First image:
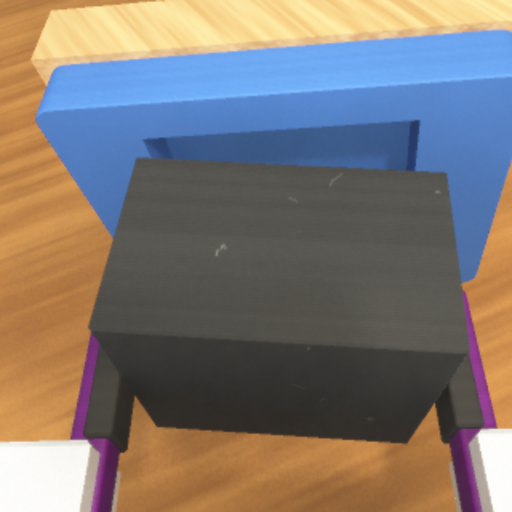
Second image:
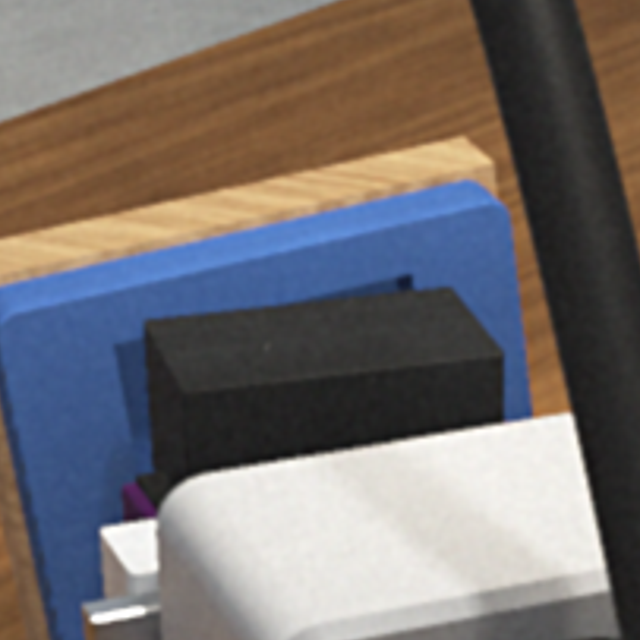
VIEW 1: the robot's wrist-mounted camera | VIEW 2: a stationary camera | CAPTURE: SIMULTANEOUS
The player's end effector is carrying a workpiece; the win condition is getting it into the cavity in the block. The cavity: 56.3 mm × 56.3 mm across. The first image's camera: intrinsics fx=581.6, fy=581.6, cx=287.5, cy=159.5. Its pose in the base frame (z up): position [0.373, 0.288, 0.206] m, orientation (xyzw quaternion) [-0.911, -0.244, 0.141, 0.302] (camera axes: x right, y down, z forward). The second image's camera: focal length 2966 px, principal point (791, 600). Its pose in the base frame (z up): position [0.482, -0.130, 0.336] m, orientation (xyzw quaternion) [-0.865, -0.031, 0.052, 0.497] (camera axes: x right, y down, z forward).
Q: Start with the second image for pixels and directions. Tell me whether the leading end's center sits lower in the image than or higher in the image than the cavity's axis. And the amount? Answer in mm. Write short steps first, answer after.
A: Leading end at (304, 444), cavity at (287, 446)
Gap along the axis ≈ 13.1 mm
Pushed straight in, it lands at (283, 417)
Its miss has a component of 30.0 px toward the top of the picture
Scale that way ≈ 4.91 px/mm
Offset = 30.0 / 4.91 = 6.1 mm
So: higher, 6.1 mm
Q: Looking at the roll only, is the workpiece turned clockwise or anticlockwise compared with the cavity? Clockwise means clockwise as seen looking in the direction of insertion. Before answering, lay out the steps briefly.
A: Across its leading end, its midline runs from (151, 463) to (452, 425)
Matched to the cavity, that would run from (153, 479) to (451, 410)
So it's rolled about 6° clockwise
So: clockwise
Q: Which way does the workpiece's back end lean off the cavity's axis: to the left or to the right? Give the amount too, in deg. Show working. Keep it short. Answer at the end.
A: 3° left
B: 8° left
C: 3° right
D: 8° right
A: Leading end at (304, 444)
10 mm back along its center line: (318, 466)
If it were straight, that would be at (321, 466)
The difference has a component of 3.1 px to the left
At about 5.48 px/mm, that's 3.1 / 5.48 = 0.6 mm
Its back end leans asin(0.6 / 10) = 3° that way, so its leading end points to the right
So: A
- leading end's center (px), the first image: (289, 242)
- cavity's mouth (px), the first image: (292, 207)
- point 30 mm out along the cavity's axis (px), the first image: (292, 328)
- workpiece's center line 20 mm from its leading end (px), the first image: (283, 331)
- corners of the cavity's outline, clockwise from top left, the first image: (142, 139), (420, 119), (406, 259), (203, 268)
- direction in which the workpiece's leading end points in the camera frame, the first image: [0.06, -0.78, 0.62]
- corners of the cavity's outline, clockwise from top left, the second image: (113, 344), (411, 273), (447, 539), (165, 616)
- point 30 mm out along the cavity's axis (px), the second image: (338, 511)
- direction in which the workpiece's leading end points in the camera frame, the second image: [-0.38, -0.44, 0.81]
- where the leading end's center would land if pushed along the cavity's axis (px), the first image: (290, 192)
